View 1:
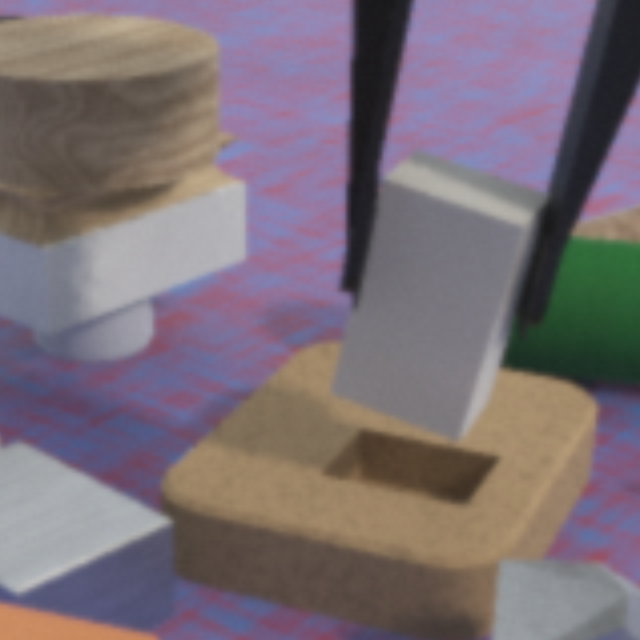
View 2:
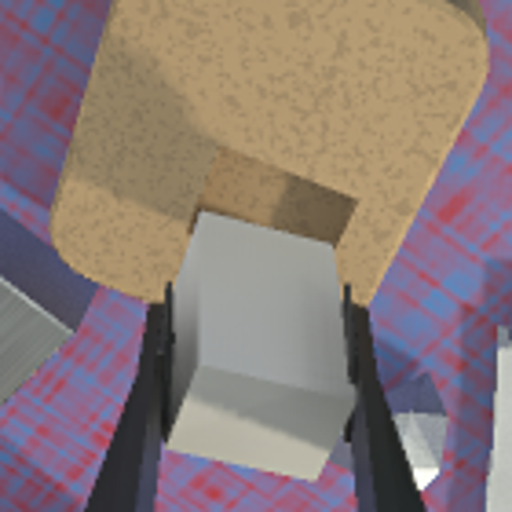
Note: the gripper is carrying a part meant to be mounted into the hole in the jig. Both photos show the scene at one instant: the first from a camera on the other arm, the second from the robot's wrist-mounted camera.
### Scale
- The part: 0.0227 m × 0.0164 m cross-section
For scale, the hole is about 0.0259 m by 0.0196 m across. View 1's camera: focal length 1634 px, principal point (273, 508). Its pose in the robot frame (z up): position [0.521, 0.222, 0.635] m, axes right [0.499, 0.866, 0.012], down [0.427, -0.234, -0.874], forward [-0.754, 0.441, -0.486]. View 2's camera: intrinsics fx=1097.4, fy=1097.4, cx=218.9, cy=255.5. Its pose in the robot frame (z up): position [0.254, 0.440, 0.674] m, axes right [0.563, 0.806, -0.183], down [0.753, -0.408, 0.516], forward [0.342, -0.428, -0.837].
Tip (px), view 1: (409, 398)
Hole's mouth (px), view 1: (411, 465)
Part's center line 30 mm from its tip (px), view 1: (455, 233)
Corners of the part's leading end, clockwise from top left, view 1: (363, 356), (487, 402), (458, 442), (329, 393)
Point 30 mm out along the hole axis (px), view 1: (421, 302)
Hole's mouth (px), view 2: (270, 217)
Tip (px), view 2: (251, 266)
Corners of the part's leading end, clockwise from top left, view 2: (201, 210), (332, 244), (299, 319), (173, 288)
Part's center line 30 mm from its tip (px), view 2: (257, 387)
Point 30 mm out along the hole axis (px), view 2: (241, 312)
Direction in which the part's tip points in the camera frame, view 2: [0.00, -0.57, 0.82]
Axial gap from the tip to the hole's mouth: 14 mm
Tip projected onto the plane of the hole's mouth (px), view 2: (264, 226)
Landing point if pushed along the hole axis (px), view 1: (405, 470)

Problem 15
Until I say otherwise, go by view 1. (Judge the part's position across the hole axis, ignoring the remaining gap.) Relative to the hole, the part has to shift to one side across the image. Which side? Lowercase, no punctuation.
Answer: right

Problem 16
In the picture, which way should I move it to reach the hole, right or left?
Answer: right

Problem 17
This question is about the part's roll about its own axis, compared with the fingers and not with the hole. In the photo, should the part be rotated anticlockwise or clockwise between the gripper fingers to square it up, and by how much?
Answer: It should be rotated 18.0° anticlockwise between the fingers.

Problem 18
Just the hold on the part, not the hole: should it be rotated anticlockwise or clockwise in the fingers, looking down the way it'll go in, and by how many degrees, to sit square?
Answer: Anticlockwise, 18.0°

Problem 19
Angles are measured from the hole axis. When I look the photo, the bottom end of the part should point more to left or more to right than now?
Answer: right

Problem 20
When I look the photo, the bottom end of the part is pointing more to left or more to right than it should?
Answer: left

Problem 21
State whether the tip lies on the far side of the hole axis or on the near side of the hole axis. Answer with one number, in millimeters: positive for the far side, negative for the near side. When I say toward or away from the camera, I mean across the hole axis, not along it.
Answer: -2

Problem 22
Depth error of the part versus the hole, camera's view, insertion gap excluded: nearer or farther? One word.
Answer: nearer

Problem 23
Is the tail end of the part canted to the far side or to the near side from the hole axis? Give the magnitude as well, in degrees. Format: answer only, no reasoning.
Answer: Near side, 3.1°
